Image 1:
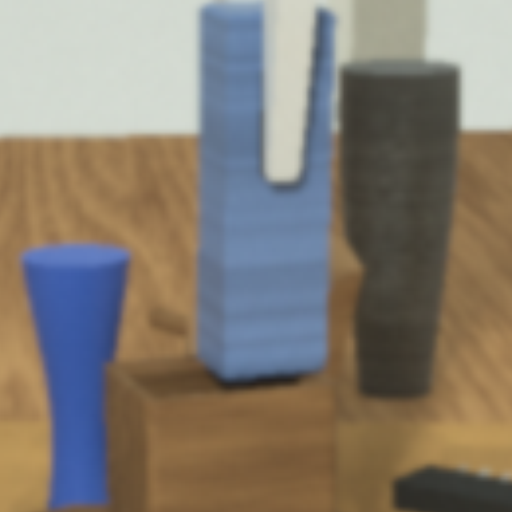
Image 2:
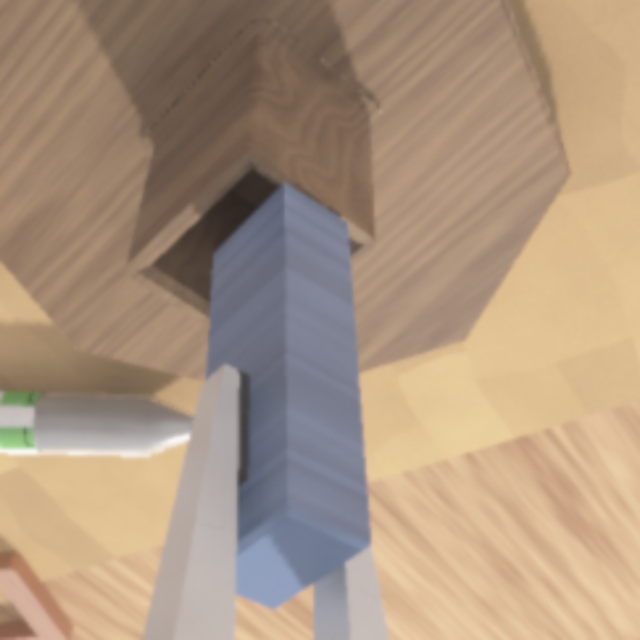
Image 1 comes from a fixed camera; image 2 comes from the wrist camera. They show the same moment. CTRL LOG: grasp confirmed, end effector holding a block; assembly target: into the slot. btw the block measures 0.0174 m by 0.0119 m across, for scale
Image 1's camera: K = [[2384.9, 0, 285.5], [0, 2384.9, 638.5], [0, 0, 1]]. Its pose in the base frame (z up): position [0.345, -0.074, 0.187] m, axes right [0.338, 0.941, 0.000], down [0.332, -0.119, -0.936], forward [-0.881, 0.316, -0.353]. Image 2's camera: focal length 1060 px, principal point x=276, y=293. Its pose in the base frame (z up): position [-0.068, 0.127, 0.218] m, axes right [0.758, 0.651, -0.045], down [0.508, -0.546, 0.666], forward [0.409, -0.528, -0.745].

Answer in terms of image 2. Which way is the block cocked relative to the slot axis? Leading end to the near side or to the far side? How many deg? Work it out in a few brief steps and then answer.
Leading end at x=279, y=235
50 mm back along its center line: x=280, y=516
If it were straight, that would be at x=261, y=507
The difference has a component of 8.1 px to the far side
At about 5.26 px/mm, that's 8.1 / 5.26 = 1.5 mm
Its back end leans asin(1.5 / 50) = 2° that way, so its leading end points to the near side
So: 2 degrees to the near side
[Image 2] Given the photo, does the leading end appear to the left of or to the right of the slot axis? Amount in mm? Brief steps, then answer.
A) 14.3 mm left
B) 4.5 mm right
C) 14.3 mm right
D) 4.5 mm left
Leading end at x=279, y=235, slot at x=248, y=258
Gap along the axis ≈ 0.4 mm
Pushed straight in, it lands at x=279, y=233
Its miss has a component of 29.4 px right
Scale that way ≈ 6.55 px/mm
Offset = 29.4 / 6.55 = 4.5 mm
So: B
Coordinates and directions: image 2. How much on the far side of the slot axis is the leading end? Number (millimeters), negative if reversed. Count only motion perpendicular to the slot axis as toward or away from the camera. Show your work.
Image 2: leading end at x=279, y=235, slot at x=248, y=258
Image 1: leading end at x=260, y=367, slot at x=218, y=373
Let g be the gap along the axis, d the offset away from image 2's camera, and s the offset to the right in image 2
s ≈ 4.5 mm
In image 2 it looks -3.9 mm out along the axis: 0.64 g + 0.76 d - 0.02 s = -3.9
In image 1 it looks 0.9 mm out along the axis: 0.97 g - 0.2 d - 0.14 s = 0.9
Solving: g = 0.5 mm, d = -5.4 mm
So: -5.4
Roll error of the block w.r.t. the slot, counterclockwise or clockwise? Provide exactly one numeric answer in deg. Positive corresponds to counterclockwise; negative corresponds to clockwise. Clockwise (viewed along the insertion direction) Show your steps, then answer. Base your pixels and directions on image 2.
Across its leading end, its midline runs from x=252, y=219 to x=306, y=251
Matched to the slot, that would run from x=253, y=218 to x=305, y=252
So it's rolled about 2° counterclockwise
So: 2
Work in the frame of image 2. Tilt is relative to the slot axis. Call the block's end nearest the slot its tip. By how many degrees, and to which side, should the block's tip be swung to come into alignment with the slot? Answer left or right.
3 degrees, right
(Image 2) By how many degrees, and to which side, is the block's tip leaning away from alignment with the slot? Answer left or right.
3 degrees, left
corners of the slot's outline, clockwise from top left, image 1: x=126, y=365, x=272, y=353, x=313, y=381, x=161, y=394
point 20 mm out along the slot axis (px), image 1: x=217, y=248
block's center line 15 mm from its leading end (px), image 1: x=262, y=276
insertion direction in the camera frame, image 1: [0.00, 0.94, 0.35]
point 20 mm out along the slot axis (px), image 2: x=239, y=350
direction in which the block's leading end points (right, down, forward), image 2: [0.00, -0.69, 0.72]
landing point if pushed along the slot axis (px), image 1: x=260, y=370
